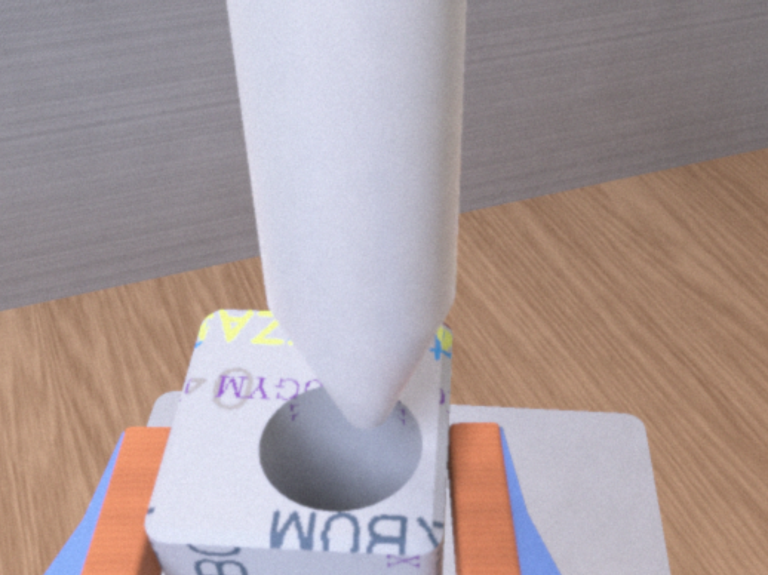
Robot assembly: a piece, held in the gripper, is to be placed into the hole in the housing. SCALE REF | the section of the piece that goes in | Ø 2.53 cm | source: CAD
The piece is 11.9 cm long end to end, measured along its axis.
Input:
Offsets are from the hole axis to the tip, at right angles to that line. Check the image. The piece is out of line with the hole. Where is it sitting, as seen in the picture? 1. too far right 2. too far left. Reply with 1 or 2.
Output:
1
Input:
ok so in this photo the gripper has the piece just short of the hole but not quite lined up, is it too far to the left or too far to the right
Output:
too far to the right
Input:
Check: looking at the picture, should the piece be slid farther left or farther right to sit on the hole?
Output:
Farther left
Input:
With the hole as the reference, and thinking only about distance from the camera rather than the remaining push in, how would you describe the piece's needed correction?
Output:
Further from the camera
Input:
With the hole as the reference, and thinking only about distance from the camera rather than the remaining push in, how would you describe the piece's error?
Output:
Closer to the camera than the target
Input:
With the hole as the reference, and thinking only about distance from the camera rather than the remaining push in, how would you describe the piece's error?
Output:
Closer to the camera than the target
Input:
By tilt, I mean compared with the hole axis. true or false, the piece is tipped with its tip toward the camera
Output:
true
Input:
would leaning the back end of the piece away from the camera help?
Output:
no
